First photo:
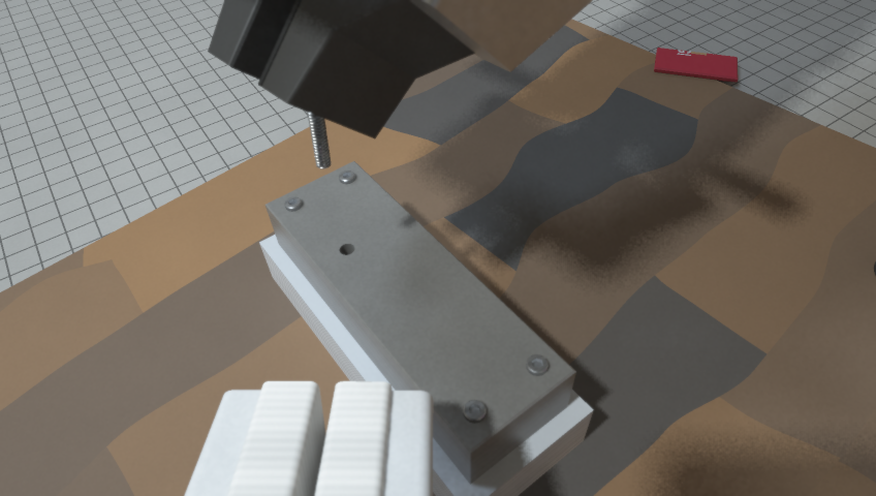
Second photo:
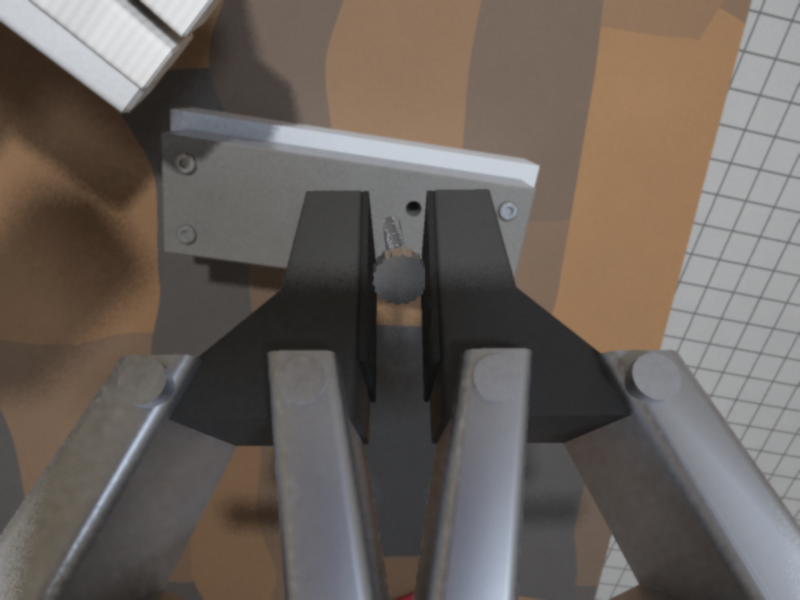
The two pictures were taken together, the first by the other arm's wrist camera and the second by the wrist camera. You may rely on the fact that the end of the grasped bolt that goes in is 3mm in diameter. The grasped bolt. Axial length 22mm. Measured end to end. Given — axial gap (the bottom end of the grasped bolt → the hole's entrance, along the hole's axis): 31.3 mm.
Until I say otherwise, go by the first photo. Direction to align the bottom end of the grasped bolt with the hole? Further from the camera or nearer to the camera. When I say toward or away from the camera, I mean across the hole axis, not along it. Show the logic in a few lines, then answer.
Leading end at (323, 164), hole at (347, 249)
Gap along the axis ≈ 31.3 mm
Pushed straight in, it lands at (348, 269)
Its miss has a component of 20.4 px nearer to the camera
Scale that way ≈ 3.2 px/mm
Offset = 20.4 / 3.2 = 6.4 mm
So: further

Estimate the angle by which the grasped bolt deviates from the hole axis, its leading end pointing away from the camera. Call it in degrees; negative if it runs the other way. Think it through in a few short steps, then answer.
Leading end at (323, 164)
10 mm back along its center line: (316, 118)
If it were straight, that would be at (313, 121)
The difference has a component of 3.0 px further from the camera
At about 3.3 px/mm, that's 3.0 / 3.3 = 0.9 mm
Its tail end leans asin(0.9 / 10) = 5° that way, so its leading end points nearer to the camera
So: -5

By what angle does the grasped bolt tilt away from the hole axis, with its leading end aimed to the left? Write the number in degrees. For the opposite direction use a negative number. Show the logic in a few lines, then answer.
Leading end at (323, 164)
10 mm back along its center line: (316, 118)
If it were straight, that would be at (313, 121)
The difference has a component of 3.4 px to the right
At about 5.65 px/mm, that's 3.4 / 5.65 = 0.6 mm
Its tail end leans asin(0.6 / 10) = 3° that way, so its leading end points to the left
So: 3
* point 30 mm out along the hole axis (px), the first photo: (324, 149)
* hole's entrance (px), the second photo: (413, 208)
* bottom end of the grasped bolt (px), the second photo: (391, 223)
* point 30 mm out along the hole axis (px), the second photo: (420, 244)
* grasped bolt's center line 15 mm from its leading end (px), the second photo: (396, 258)
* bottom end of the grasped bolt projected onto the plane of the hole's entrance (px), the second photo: (391, 191)
